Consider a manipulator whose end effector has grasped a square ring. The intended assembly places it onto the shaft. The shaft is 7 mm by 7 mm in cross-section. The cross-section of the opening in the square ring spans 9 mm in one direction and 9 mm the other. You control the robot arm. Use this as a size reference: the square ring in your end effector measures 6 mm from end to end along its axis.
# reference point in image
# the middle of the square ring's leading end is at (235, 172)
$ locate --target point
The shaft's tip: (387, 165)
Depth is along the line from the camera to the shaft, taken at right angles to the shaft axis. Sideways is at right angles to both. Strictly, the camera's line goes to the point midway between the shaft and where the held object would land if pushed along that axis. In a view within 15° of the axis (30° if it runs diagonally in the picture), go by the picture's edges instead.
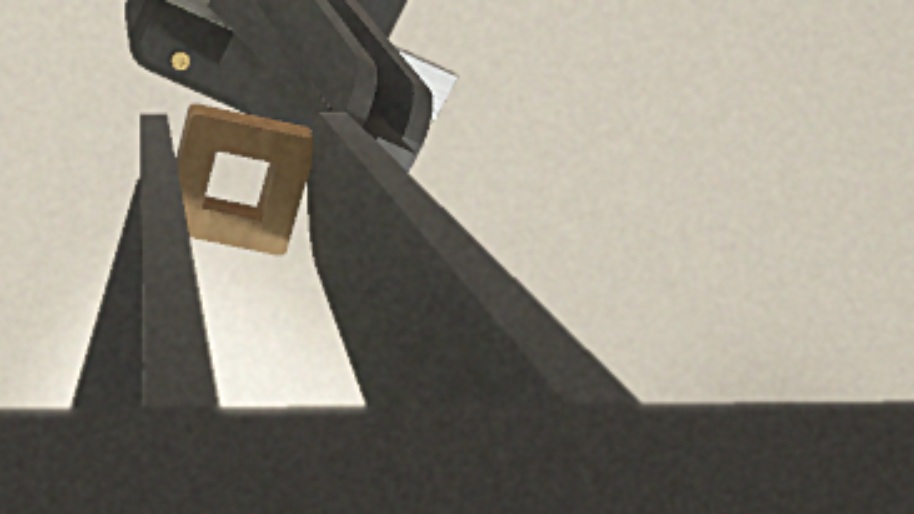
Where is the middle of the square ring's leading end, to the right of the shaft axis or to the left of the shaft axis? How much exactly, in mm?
20.6 mm left
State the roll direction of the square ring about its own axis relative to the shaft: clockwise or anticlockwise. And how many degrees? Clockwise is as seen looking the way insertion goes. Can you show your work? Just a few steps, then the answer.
Across its leading end, its midline runs from (174, 160) to (295, 185)
Matched to the shaft, that would run from (178, 148) to (291, 196)
So it's rolled about 12° anticlockwise
So: 12 degrees anticlockwise
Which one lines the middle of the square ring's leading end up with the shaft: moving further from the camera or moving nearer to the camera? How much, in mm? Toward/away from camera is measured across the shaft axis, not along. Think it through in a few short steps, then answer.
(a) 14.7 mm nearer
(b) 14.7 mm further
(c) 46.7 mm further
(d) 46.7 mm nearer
Leading end at (235, 172), shaft at (387, 165)
Gap along the axis ≈ 9.9 mm
Pushed straight on, it lands at (228, 154)
Its miss has a component of 88.2 px nearer to the camera
Scale that way ≈ 6.0 px/mm
Offset = 88.2 / 6.0 = 14.7 mm
So: b
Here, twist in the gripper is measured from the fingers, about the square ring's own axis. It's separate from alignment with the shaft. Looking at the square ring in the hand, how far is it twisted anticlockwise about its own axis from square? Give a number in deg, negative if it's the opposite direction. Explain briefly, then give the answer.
Across its leading end, its midline runs from (174, 160) to (295, 185)
Square in the fingers, that would run from (172, 173) to (297, 171)
So it's rolled about 13° clockwise
So: -13
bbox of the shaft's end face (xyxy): [357, 137, 416, 192]
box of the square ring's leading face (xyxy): [160, 101, 312, 241]
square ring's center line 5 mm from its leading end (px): (238, 184)
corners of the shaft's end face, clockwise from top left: (377, 137), (416, 154), (396, 192), (357, 175)
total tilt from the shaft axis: 3 degrees
